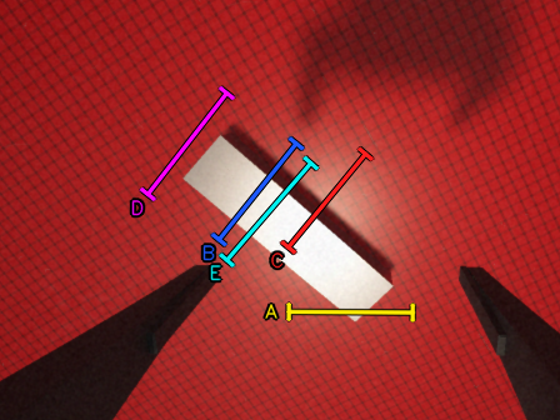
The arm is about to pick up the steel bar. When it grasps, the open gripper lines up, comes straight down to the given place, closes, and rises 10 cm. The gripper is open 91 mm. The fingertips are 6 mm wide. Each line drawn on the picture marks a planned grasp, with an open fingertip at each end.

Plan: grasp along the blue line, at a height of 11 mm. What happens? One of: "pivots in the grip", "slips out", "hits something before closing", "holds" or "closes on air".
pivots in the grip
